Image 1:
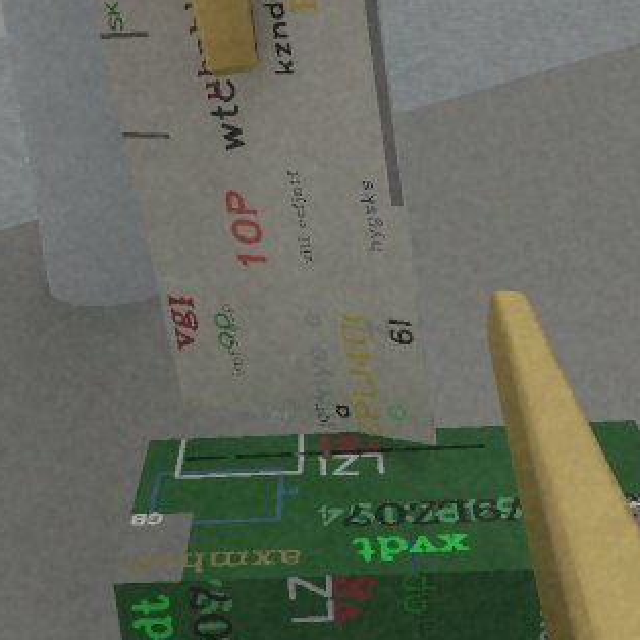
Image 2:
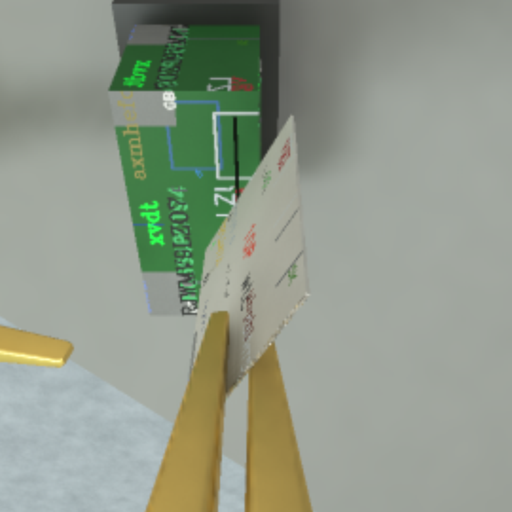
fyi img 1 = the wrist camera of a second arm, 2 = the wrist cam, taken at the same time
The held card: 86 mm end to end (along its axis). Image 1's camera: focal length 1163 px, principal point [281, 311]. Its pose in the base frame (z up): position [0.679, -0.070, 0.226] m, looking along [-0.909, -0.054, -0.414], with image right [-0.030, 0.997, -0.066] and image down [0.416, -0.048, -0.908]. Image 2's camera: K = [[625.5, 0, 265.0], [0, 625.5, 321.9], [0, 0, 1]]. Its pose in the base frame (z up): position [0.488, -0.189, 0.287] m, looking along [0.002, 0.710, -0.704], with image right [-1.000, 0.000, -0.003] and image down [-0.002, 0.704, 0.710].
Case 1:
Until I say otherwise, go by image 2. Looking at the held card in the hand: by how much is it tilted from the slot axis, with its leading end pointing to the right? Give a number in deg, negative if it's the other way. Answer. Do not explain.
0
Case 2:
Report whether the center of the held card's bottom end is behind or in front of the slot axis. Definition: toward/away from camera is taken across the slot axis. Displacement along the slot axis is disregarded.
in front
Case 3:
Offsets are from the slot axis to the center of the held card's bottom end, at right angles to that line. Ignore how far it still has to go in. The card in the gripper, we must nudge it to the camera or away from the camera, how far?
Away from the camera, 6 mm.
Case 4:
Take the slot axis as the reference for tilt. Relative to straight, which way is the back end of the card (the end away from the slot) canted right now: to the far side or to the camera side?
Camera side
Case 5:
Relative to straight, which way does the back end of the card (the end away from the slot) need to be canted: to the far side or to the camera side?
Far side
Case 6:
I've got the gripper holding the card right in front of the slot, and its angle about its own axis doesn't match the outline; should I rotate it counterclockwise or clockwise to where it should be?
Rotate it 31° counterclockwise.
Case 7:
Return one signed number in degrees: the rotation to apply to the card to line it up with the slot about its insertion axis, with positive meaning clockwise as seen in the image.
-31
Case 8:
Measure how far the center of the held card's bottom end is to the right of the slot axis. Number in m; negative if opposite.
0.003
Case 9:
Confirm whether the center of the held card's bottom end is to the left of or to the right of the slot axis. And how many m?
0.003 m right
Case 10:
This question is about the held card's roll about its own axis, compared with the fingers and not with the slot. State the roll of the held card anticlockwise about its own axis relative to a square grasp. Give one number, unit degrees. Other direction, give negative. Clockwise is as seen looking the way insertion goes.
-31
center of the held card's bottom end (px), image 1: [301, 422]
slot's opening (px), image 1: [334, 452]
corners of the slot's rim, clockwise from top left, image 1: [192, 456], [478, 444], [479, 448], [191, 460]
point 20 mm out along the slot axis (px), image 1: [329, 354]
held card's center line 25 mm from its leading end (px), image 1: [279, 298]
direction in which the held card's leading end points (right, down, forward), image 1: [0.16, 0.90, 0.40]
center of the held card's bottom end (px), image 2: [246, 188]
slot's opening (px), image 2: [237, 194]
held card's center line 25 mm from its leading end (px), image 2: [244, 229]
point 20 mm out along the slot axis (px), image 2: [235, 232]
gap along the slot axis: 0.005 m
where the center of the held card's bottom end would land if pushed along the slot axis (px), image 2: [246, 179]
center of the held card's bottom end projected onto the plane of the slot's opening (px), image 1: [303, 445]
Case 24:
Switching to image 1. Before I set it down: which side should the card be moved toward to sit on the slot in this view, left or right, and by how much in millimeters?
Right, 6 millimeters
